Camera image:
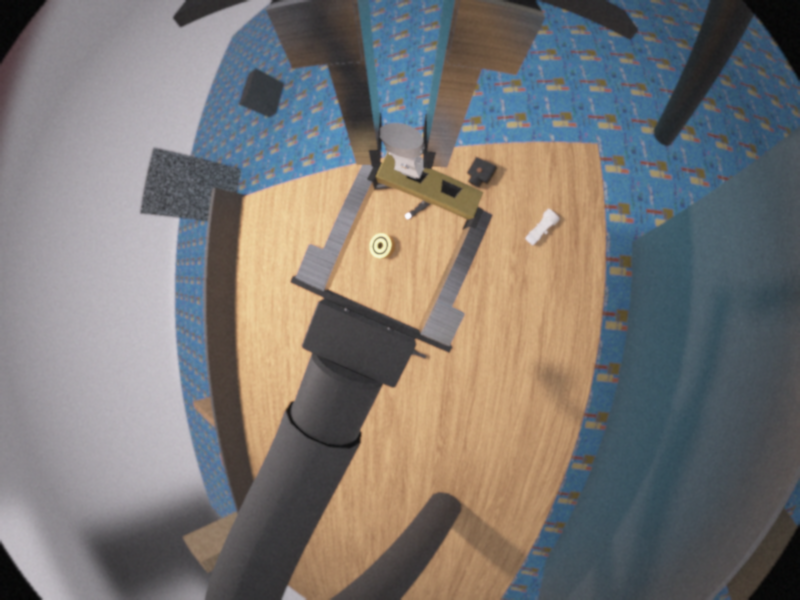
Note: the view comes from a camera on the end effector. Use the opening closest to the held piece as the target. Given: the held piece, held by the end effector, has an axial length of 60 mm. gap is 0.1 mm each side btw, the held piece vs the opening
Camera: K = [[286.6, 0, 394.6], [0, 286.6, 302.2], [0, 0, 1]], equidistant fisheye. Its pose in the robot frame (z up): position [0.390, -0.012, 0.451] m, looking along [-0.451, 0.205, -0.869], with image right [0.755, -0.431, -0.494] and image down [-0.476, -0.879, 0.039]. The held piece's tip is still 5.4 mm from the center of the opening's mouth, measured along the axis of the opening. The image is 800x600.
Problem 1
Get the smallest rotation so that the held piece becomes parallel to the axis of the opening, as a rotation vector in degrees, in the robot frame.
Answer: [6, 4, -1]
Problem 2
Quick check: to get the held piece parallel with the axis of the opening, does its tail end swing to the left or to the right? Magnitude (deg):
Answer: right, 7 degrees
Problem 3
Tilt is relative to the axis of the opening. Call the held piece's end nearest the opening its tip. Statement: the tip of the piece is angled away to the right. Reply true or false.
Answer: true
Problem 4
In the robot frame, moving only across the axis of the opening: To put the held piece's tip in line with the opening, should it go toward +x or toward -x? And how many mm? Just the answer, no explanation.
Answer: +x, 2 mm
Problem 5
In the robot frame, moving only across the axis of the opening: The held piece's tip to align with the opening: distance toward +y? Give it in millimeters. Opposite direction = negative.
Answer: -3
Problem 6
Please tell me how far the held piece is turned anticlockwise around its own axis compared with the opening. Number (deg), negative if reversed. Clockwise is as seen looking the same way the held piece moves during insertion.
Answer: 0
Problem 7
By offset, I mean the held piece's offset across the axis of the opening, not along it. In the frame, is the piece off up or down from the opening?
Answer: up
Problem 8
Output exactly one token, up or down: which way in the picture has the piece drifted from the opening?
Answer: up
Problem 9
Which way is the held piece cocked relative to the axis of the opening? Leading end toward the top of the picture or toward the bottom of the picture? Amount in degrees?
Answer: down, 3 degrees
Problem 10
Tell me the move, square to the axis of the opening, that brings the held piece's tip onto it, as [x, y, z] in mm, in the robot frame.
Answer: [1.6, -3.0, -1.9]
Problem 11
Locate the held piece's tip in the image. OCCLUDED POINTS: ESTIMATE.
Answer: (411, 170)
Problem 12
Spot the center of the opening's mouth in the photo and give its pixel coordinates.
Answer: (416, 175)
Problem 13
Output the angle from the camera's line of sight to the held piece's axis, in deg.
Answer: 18 degrees
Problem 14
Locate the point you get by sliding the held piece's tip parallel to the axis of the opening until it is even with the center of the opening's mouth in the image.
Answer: (411, 172)
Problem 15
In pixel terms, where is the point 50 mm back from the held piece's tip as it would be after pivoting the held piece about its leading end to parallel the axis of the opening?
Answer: (414, 147)
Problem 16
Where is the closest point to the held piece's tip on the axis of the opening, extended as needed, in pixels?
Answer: (416, 173)
